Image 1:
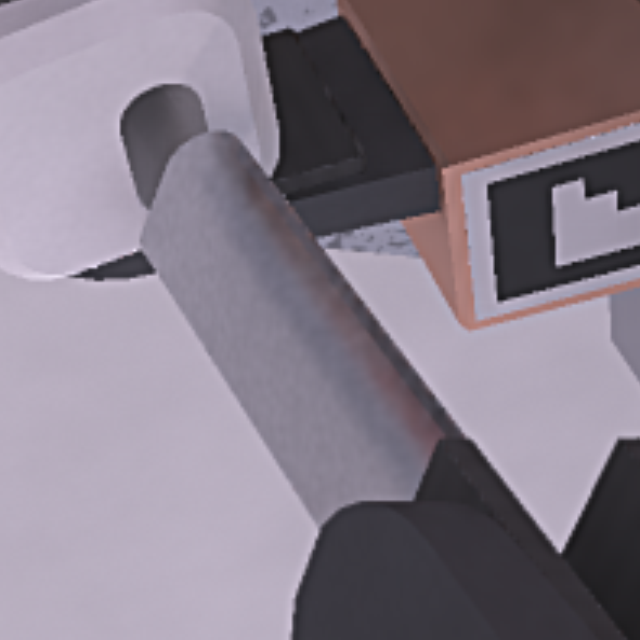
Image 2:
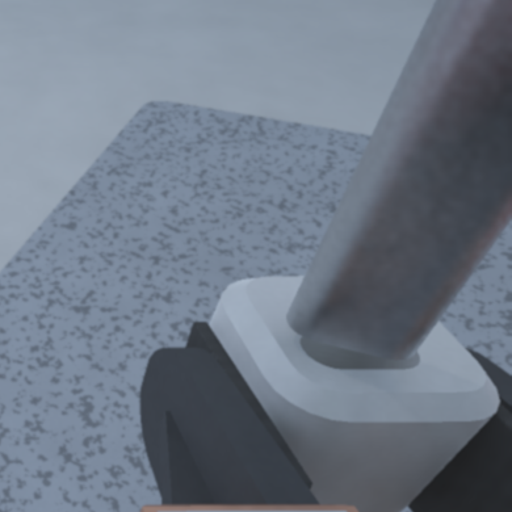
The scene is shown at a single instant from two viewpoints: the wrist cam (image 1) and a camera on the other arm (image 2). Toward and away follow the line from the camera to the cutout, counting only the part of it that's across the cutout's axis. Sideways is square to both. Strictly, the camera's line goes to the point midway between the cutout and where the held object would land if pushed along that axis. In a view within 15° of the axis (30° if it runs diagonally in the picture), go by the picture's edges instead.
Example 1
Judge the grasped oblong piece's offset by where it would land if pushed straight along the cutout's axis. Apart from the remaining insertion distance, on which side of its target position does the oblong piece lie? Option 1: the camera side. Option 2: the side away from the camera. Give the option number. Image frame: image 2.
1
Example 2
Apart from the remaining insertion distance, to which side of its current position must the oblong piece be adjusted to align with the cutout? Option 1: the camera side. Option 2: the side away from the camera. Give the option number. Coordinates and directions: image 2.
2
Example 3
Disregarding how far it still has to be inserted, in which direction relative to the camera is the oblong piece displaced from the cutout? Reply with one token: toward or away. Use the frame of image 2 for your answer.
toward
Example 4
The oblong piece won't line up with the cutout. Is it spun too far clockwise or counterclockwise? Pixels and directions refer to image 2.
It's spun 26.9° too far clockwise.
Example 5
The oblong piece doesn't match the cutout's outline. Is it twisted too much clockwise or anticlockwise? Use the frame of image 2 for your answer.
clockwise
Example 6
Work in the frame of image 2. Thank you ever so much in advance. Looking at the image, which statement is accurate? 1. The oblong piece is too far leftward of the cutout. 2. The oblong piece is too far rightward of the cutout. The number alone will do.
1
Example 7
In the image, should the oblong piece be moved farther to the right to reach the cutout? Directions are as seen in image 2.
Yes
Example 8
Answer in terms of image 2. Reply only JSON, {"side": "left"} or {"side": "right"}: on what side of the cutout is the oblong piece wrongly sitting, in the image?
{"side": "left"}
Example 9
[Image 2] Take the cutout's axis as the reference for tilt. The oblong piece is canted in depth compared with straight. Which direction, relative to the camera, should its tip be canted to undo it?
Toward the camera
